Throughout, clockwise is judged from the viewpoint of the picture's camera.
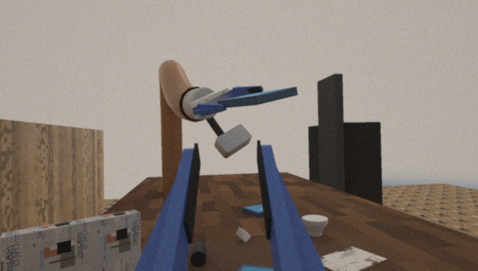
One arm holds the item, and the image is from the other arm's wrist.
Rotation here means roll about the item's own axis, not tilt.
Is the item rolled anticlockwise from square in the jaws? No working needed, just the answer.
No
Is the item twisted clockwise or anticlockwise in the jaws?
Clockwise
